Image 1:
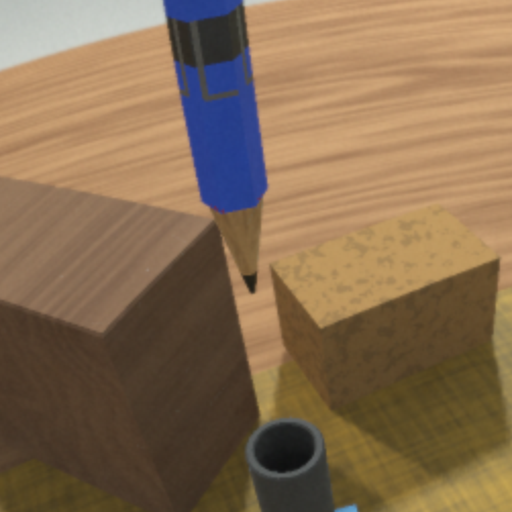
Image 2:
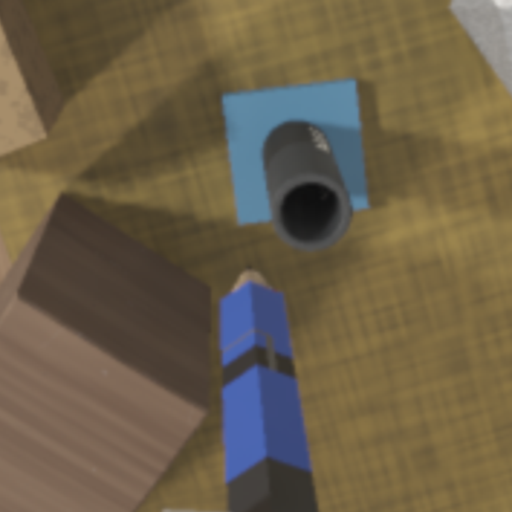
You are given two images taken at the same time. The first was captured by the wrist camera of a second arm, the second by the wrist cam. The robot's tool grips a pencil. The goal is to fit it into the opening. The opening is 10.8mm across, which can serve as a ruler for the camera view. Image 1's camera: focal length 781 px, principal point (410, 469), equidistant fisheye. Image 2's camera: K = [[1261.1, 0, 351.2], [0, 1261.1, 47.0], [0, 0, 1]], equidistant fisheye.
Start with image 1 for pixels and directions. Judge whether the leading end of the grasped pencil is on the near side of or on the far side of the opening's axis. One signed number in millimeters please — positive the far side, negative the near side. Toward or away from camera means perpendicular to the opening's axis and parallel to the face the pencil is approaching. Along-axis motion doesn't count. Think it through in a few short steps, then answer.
Image 1: leading end at (252, 292), opening at (284, 446)
Image 2: leading end at (249, 269), opening at (311, 212)
Let g be the gap along the axis, d the offset away from image 1's camera, and s the offset to the right in image 1
s ≈ -0.1 mm
In image 1 it looks 25.3 mm out along the axis: 0.64 g + 0.77 d = 25.3
In image 2 it looks -11.3 mm across the axis (right is positive): -0.99 d + 0.17 s = -11.3
Solving: g = 25.8 mm, d = 11.4 mm
Answer: 11.4
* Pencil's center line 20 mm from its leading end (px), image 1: (233, 187)
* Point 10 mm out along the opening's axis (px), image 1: (276, 409)
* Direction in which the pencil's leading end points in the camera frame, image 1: [0.00, 0.60, 0.80]
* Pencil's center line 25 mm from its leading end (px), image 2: (255, 330)
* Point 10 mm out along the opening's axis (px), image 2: (316, 230)
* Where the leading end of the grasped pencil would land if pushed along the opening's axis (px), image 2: (245, 219)
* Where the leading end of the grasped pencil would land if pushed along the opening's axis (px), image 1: (274, 400)
